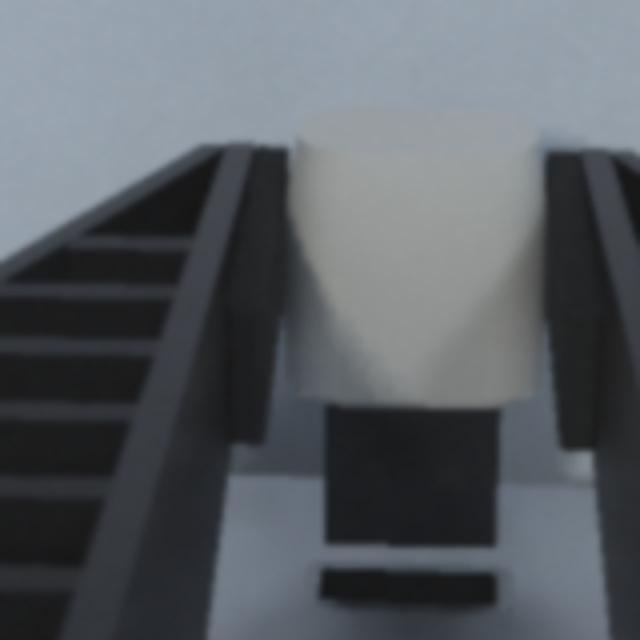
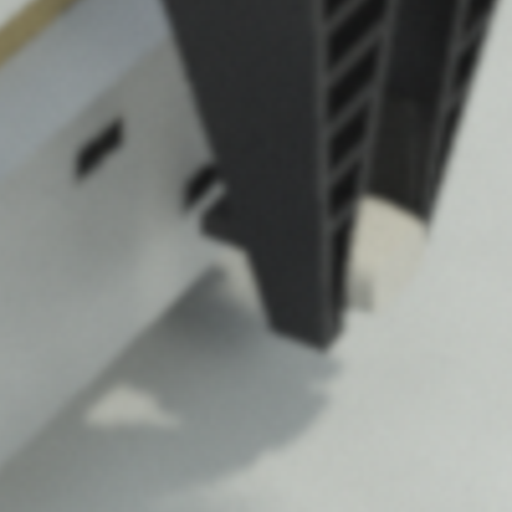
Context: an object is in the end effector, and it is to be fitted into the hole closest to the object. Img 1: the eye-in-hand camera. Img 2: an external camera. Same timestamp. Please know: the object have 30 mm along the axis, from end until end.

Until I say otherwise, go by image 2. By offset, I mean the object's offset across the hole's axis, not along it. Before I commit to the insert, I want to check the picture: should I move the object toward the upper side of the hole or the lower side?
Move it toward the upper side in the picture.
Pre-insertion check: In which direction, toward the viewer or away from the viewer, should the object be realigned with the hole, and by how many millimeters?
Toward the viewer, 2.1 mm
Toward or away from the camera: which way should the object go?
Toward the camera
